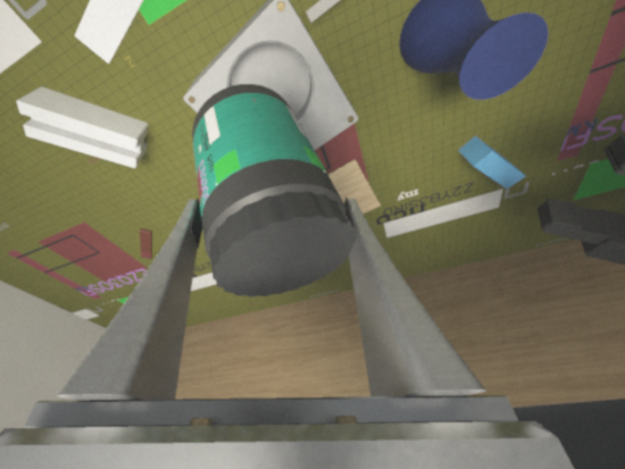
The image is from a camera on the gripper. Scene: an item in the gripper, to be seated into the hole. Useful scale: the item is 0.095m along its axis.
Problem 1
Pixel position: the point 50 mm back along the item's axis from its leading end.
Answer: (262, 189)

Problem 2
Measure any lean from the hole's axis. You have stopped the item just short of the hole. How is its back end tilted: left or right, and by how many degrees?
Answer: Right, 14.7°

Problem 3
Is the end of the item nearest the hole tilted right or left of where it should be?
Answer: left

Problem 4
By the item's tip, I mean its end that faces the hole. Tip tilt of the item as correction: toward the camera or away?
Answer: As correction, the tip should be tilted 5.6° away from the camera.

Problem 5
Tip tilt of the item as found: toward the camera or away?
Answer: As found, the tip is tilted 5.6° toward the camera.

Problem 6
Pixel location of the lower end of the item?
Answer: (245, 135)

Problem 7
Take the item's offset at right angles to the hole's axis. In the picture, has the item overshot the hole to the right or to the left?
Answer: It has overshot to the left.

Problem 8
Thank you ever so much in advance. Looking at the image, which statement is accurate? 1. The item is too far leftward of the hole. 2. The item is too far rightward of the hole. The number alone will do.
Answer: 1

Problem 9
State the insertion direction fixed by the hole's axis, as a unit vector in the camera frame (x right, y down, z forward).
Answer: [-0.01, -0.71, 0.70]

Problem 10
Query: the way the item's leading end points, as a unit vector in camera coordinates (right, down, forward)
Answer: [-0.25, -0.77, 0.58]

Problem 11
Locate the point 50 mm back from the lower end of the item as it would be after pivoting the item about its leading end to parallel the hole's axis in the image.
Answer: (238, 182)

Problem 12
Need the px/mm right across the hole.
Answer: 1.2

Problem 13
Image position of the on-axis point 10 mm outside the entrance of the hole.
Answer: (270, 97)

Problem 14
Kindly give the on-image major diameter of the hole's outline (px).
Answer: 89 px

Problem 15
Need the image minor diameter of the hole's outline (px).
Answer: 83 px

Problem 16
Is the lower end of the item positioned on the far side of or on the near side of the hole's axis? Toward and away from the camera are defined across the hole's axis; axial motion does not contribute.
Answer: far side

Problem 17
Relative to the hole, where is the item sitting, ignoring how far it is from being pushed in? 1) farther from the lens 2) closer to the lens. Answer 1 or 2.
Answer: 1

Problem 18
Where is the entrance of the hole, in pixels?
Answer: (270, 93)
